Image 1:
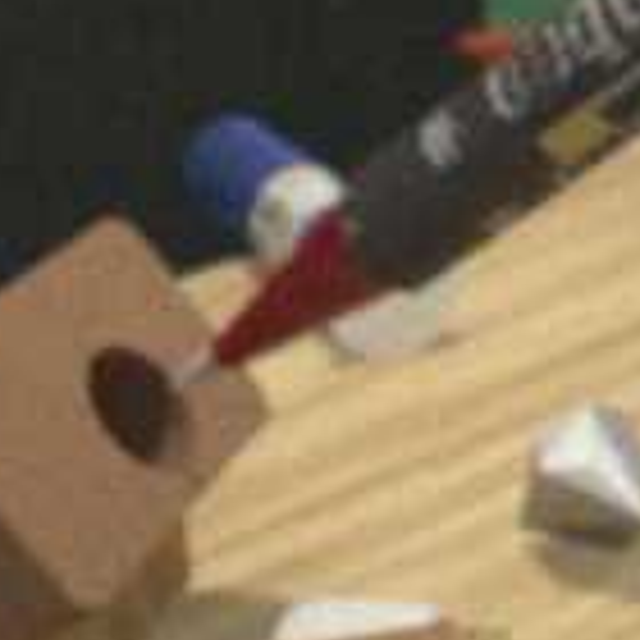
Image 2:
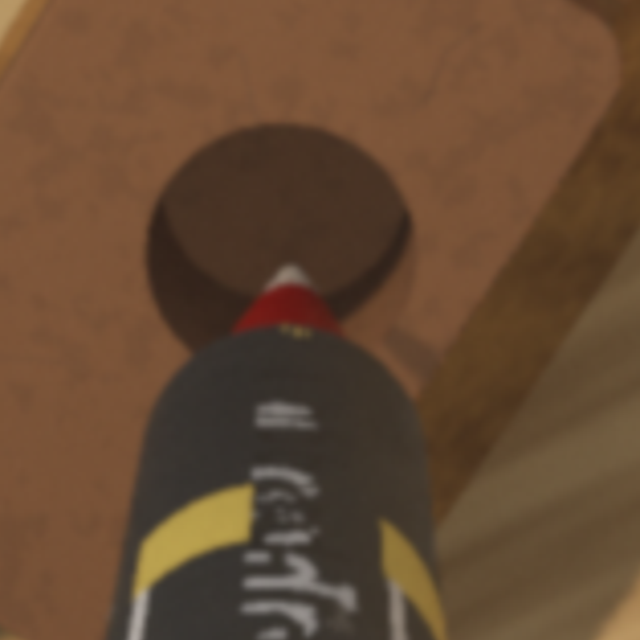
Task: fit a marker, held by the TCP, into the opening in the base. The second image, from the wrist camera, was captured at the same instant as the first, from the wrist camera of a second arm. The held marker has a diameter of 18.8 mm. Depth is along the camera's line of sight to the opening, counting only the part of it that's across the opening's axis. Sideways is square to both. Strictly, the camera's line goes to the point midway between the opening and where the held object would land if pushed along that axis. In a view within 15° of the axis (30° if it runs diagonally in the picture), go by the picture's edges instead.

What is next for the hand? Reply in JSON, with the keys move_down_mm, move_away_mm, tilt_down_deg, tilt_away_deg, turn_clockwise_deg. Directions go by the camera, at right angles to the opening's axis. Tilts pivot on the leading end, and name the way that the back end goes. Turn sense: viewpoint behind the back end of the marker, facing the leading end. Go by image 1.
{"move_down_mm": -0.8, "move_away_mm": -0.6, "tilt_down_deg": 0, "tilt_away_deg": 0, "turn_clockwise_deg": 0}
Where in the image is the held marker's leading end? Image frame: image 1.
(175, 390)
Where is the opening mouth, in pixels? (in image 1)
(143, 408)
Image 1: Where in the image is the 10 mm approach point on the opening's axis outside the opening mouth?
(185, 376)
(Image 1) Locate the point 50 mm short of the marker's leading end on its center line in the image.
(413, 213)
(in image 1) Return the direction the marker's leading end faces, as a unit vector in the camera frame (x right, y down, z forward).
[-0.72, 0.47, 0.51]
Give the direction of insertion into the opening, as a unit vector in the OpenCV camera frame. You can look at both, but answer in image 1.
[-0.72, 0.47, 0.51]
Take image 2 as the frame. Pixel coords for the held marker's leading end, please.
(291, 277)
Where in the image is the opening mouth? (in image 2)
(281, 256)
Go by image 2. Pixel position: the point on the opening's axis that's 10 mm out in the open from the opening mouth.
(279, 290)
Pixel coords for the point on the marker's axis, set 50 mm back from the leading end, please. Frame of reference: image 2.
(282, 494)
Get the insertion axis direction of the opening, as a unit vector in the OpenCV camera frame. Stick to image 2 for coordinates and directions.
[-0.03, -0.22, 0.98]
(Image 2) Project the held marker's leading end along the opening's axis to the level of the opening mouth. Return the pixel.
(292, 256)
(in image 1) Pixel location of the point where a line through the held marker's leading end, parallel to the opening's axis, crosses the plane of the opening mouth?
(147, 411)
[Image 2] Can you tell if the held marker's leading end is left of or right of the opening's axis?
right
